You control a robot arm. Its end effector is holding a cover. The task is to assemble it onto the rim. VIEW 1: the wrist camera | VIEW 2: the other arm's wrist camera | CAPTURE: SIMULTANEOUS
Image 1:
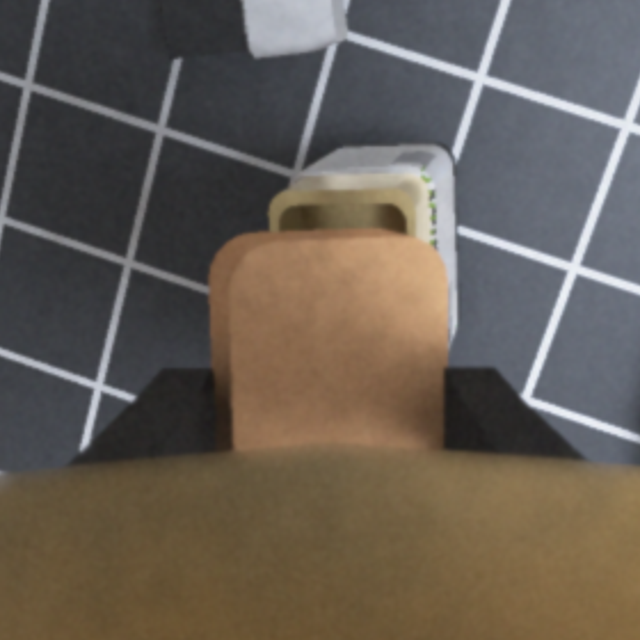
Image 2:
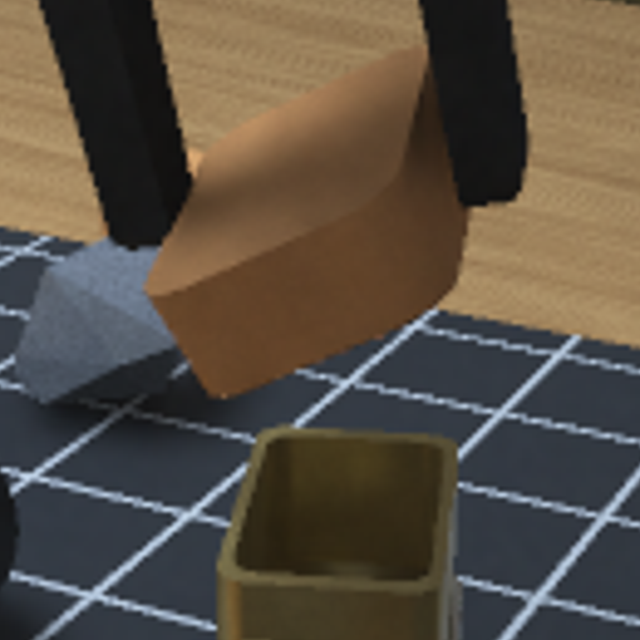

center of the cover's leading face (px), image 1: (315, 386)
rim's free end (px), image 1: (346, 307)
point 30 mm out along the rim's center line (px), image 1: (306, 362)
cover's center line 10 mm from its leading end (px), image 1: (336, 402)
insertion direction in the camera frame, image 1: [0.16, -0.26, 0.95]
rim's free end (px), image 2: (344, 503)
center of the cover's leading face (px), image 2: (350, 264)
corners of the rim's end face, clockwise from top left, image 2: (260, 424), (460, 436), (441, 595), (211, 580)
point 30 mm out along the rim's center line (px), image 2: (349, 249)
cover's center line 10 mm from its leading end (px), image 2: (306, 187)
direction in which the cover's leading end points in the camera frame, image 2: [0.47, 0.80, 0.38]
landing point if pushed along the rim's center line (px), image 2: (346, 485)
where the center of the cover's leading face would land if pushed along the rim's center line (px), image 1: (349, 334)
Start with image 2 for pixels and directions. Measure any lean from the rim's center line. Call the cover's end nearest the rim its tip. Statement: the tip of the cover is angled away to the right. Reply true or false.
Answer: true
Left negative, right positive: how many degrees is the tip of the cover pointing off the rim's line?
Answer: 29°
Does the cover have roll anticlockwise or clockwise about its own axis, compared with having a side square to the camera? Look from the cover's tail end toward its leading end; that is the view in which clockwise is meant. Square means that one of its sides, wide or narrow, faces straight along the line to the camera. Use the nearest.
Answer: clockwise
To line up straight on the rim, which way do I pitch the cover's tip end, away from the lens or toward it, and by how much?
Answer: Toward the lens, 2°
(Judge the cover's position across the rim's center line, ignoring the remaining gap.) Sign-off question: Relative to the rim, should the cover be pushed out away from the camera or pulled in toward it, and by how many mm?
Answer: In toward the camera, 4.6 mm
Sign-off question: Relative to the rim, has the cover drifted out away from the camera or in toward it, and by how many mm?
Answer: Out away from the camera, 4.6 mm
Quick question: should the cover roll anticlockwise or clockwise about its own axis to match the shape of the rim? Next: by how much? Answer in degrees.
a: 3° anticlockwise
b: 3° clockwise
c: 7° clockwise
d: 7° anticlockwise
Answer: a
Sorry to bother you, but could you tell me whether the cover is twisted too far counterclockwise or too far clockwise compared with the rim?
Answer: Clockwise
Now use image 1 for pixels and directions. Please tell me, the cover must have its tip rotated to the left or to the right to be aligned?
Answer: To the right.
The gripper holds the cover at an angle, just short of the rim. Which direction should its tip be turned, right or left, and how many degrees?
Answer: Right, 29 degrees
